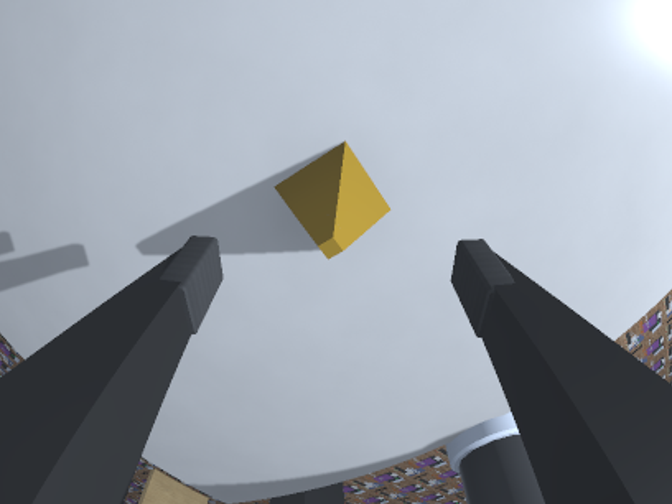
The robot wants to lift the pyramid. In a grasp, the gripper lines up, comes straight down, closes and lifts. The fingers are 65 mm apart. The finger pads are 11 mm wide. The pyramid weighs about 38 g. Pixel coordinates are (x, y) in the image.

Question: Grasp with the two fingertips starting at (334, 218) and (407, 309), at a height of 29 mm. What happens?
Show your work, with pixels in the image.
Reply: Way in: a finger hits the pyramid at (336, 241).
Answer: A finger hits the pyramid on the way in.
